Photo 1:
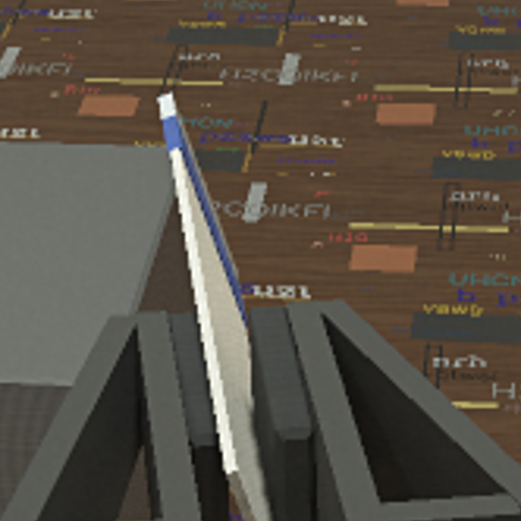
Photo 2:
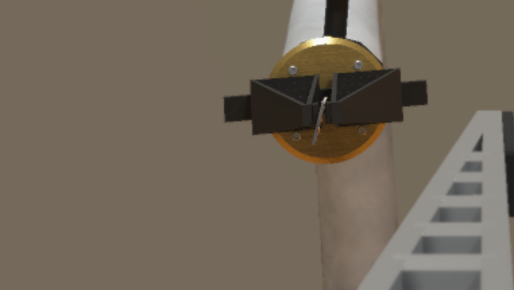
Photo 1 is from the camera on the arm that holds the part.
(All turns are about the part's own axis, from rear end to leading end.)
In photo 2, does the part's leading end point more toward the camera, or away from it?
toward
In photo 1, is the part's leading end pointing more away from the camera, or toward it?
away
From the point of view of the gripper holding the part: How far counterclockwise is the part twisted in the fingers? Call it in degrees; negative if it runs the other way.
16.3
